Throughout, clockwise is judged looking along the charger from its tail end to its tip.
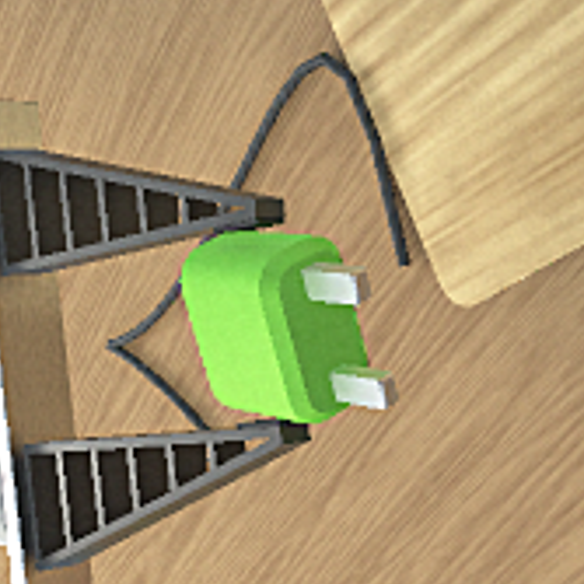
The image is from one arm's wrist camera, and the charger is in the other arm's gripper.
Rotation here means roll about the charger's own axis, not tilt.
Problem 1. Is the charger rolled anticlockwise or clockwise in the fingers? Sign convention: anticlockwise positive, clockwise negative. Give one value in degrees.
-19.4
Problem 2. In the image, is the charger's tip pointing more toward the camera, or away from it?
Toward
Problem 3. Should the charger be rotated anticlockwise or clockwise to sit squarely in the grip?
Anticlockwise
